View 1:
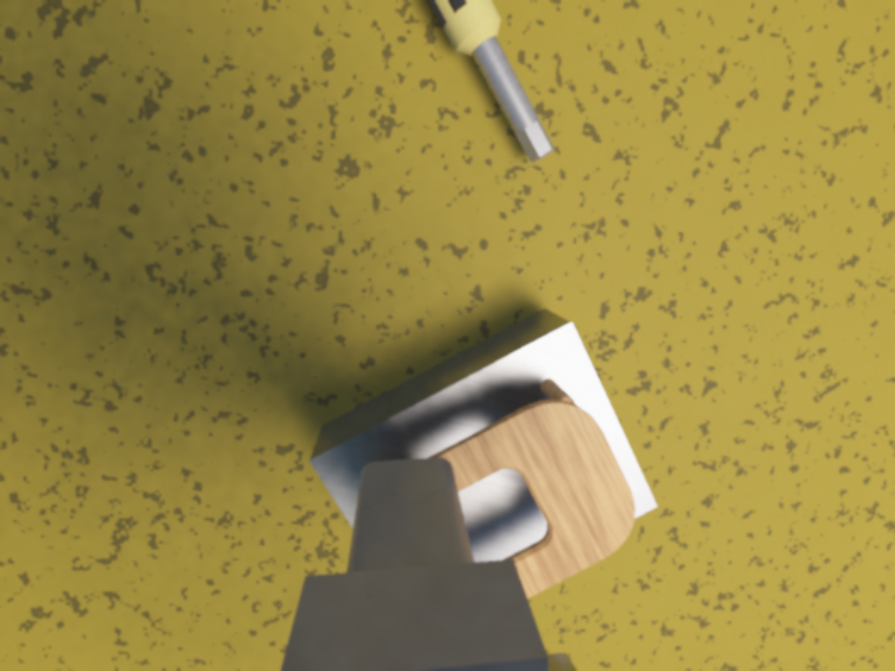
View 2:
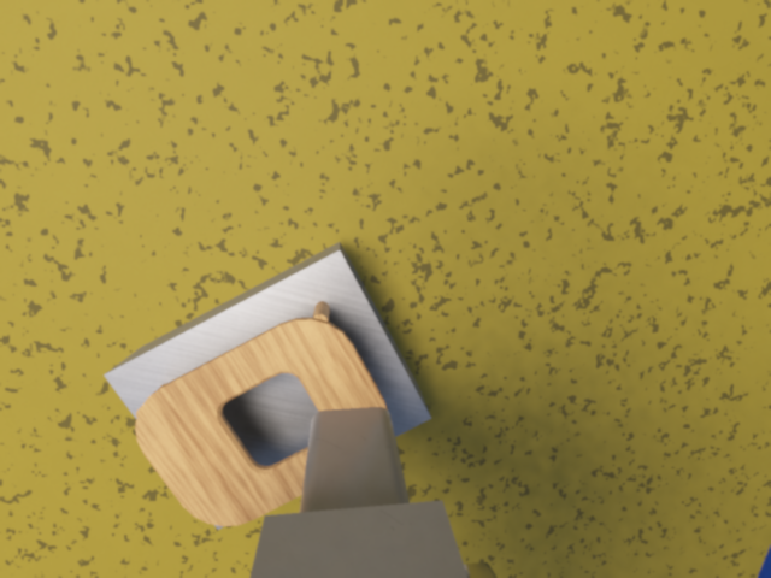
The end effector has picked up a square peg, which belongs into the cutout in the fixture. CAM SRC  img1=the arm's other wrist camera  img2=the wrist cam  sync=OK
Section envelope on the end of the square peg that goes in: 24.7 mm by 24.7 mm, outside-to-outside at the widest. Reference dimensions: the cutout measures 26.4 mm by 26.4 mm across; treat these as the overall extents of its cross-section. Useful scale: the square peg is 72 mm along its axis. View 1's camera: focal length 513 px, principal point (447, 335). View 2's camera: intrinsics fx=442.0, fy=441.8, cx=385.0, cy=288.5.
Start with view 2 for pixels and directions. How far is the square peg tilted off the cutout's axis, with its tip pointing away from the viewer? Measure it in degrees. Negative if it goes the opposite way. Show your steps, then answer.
Tip at (352, 444)
30 mm back along its center line: (355, 510)
If it were straight, that would be at (355, 510)
The difference has a component of 0.0 px away from the viewer
At about 3.55 px/mm, that's 0.0 / 3.55 = 0.0 mm
Its rear end leans asin(0.0 / 30) = 0° that way
Answer: 0
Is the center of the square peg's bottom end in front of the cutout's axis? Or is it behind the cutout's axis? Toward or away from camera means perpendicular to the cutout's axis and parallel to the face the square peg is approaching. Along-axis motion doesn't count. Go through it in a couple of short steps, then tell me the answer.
View 2: tip at (352, 444), cutout at (275, 423)
View 1: tip at (408, 501), cutout at (493, 524)
Let g be the gap along the axis, d the offset away from view 2's camera, and s the offset to the right in view 2
s ≈ 24.4 mm
In view 2 it looks 0.7 mm out along the axis: 0.49 g + 0.86 d - 0.15 s = 0.7
In view 1 it looks -12.3 mm out along the axis: 0.56 g - 0.75 d - 0.35 s = -12.3
Solving: g = 0.0 mm, d = 5.0 mm
Answer: behind
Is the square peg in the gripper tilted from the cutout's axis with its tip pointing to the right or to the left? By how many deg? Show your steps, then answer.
Tip at (352, 444)
30 mm back along its center line: (355, 510)
If it were straight, that would be at (355, 510)
The difference has a component of 0.0 px to the right
At about 4.0 px/mm, that's 0.0 / 4.0 = 0.0 mm
Its rear end leans asin(0.0 / 30) = 0° that way
Answer: 0°
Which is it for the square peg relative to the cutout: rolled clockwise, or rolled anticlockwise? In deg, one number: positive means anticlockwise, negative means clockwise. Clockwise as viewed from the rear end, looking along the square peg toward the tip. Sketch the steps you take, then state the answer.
Across its tip, its midline runs from (312, 447) to (391, 441)
Matched to the cutout, that would run from (317, 462) to (387, 426)
So it's rolled about 26° clockwise
Answer: -26
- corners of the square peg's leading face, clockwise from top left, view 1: (359, 462), (453, 456), (454, 539), (364, 546)
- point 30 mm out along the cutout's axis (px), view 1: (519, 601)
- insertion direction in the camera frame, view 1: [-0.10, -0.21, 0.97]
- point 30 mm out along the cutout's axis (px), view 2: (256, 486)
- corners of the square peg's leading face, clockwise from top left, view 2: (310, 411), (390, 405), (392, 476), (315, 482)
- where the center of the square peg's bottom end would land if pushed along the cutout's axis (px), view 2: (352, 444)
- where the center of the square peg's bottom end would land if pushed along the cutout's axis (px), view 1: (408, 501)
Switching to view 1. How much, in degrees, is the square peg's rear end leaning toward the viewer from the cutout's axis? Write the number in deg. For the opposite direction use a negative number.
0
